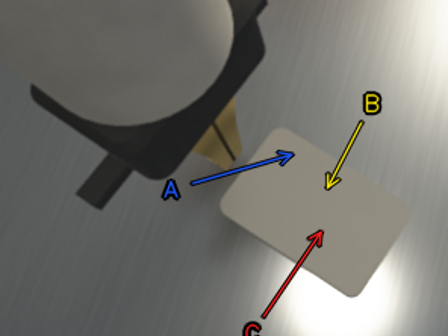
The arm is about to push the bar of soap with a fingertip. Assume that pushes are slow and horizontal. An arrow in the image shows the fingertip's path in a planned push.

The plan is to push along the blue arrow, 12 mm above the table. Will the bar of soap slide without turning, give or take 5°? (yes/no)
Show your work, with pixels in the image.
The push goes from (192, 183) to (291, 154).
In the image, it goes mostly right.
The center of mass is at (316, 213).
The push's line passes above the center of mass.
Pushing right, above the center of mass, turns it clockwise.
Answer: no
